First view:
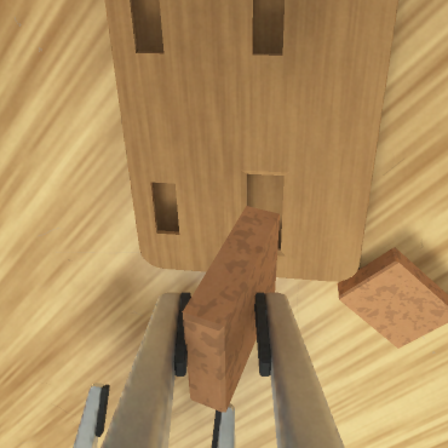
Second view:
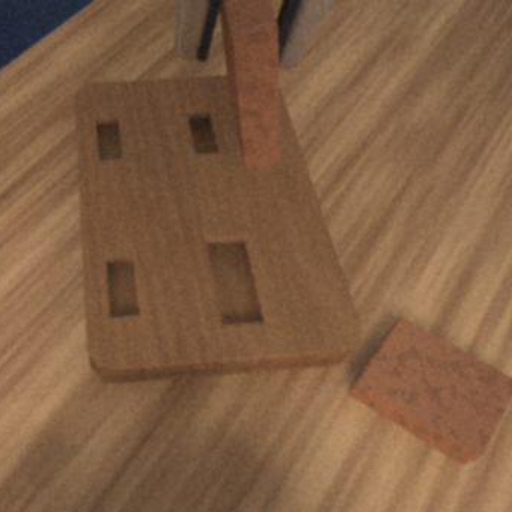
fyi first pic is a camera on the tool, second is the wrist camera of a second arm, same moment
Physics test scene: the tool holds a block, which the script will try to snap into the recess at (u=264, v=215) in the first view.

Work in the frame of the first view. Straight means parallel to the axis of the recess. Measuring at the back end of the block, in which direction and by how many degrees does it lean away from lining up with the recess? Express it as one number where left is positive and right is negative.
+15°
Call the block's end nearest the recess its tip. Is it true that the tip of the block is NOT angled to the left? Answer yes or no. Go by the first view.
yes
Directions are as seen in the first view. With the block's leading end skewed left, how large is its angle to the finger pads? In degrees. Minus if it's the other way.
-23
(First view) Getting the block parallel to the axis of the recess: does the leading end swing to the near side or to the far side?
far side
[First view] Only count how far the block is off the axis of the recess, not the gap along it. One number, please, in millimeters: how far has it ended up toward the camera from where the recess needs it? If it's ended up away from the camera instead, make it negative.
+19.5 mm
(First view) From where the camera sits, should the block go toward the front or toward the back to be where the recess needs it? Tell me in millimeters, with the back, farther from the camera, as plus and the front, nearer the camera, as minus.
+19.5 mm
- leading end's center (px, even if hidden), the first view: (262, 250)
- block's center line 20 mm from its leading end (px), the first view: (236, 302)
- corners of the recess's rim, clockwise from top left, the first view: (246, 175), (284, 177), (280, 252), (246, 249)
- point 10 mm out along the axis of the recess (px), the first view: (262, 231)
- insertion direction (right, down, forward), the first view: [0.14, -0.48, 0.86]
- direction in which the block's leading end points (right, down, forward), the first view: [0.38, -0.50, 0.78]
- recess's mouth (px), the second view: (234, 278)
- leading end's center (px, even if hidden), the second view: (253, 129)
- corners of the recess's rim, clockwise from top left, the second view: (207, 241), (245, 238), (264, 319), (223, 322)
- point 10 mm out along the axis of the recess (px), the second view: (239, 259)
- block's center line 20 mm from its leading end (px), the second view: (249, 66)
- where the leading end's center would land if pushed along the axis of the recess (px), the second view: (230, 235)
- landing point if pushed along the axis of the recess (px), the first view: (270, 171)
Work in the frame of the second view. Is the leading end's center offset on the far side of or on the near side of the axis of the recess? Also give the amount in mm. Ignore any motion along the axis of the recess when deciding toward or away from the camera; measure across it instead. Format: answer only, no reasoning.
18.9 mm to the far side
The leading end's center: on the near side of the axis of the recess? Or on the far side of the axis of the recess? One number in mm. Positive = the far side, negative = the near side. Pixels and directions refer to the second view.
18.9
